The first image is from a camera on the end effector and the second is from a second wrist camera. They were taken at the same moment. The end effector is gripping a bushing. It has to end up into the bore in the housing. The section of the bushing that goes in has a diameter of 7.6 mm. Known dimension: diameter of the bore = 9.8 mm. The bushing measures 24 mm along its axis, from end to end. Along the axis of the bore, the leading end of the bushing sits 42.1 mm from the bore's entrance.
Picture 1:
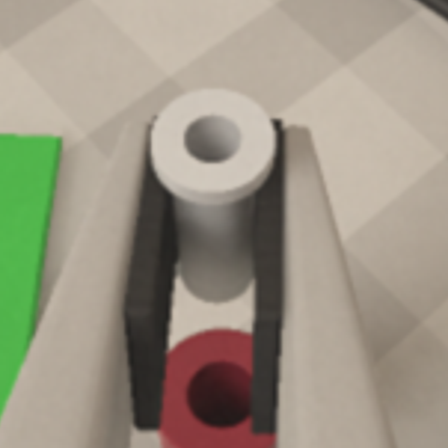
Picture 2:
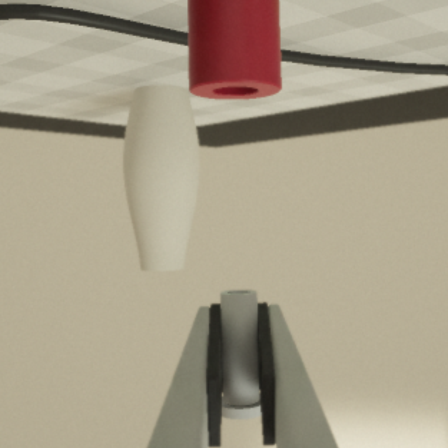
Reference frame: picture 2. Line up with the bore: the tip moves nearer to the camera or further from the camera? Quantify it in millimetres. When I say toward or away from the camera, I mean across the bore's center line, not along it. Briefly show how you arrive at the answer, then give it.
Picture 2: tip at x=238, y=292, bore at x=235, y=91
Picture 1: tip at x=217, y=269, bore at x=222, y=393
Let g be the gap along the axis, d the offset away from picture 2's camera, and s the offset to the right in picture 2
s ≈ -0.2 mm
In picture 2 it looks 41.2 mm out along the axis: 0.98 g + 0.2 d = 41.2
In picture 1 it looks 12.5 mm out along the axis: 0.31 g + 0.95 d + 0.08 s = 12.5
Solving: g = 42.2 mm, d = -0.6 mm
So: further, 0.6 mm
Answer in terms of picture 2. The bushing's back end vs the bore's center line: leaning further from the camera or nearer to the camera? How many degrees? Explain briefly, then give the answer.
Tip at x=238, y=292
20 mm back along its center line: x=240, y=391
If it were straight, that would be at x=240, y=392
The difference has a component of 1.0 px further from the camera
At about 1.33 px/mm, that's 1.0 / 1.33 = 0.8 mm
Its back end leans asin(0.8 / 20) = 2° that way, so its tip points nearer to the camera
So: further, 2 degrees
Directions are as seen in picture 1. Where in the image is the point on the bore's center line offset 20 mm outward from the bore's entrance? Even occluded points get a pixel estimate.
x=219, y=342
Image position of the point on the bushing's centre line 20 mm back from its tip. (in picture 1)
x=213, y=164
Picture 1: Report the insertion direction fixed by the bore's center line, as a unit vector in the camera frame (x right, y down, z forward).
[-0.03, 0.46, 0.89]
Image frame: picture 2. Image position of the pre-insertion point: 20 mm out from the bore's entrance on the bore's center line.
x=237, y=185
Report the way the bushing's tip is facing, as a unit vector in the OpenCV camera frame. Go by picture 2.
[-0.02, -1.00, 0.06]
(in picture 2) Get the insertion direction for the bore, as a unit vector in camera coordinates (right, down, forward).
[-0.02, -0.99, 0.10]
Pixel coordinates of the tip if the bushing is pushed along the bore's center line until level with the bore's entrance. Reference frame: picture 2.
x=234, y=91
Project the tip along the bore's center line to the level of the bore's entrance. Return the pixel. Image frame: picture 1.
x=223, y=397
